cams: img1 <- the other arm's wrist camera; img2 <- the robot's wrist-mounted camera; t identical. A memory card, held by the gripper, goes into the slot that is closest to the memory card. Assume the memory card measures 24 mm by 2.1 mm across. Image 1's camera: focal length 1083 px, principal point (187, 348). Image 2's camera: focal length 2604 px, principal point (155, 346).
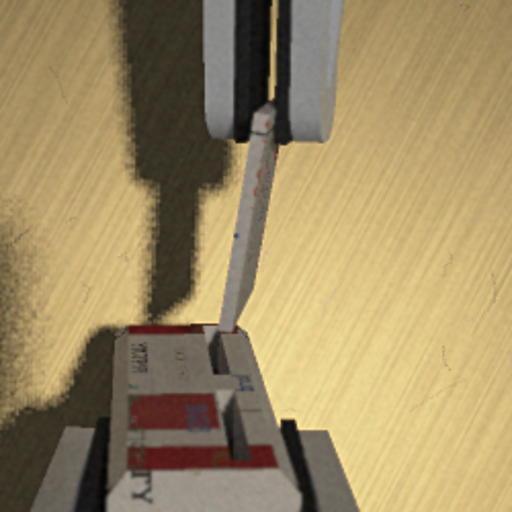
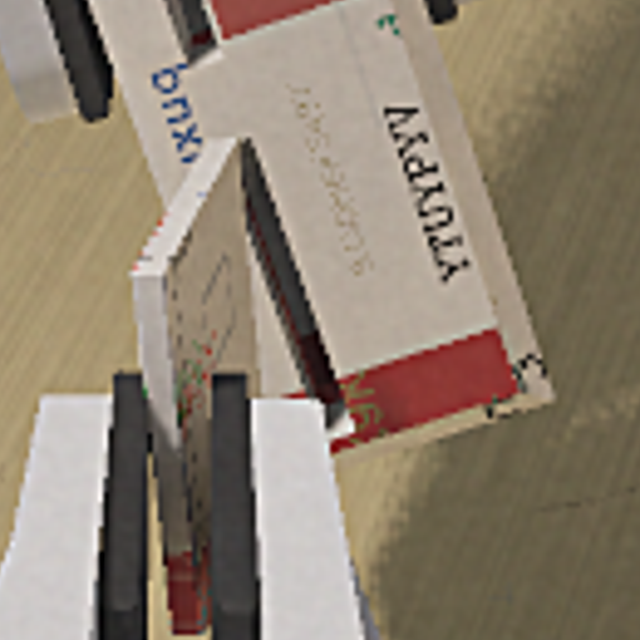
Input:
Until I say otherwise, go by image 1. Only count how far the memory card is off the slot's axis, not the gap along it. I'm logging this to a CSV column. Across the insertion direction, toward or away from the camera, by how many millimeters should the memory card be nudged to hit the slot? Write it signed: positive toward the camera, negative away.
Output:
-3
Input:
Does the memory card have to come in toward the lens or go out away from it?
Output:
out
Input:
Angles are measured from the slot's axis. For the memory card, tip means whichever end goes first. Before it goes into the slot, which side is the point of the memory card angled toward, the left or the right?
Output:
It's angled toward the left.
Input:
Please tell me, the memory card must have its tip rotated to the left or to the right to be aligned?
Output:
To the right.
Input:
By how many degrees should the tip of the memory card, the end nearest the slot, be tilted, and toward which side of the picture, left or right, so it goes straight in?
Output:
8.1° to the right
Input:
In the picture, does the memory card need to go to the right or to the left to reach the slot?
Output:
It needs to go to the left.
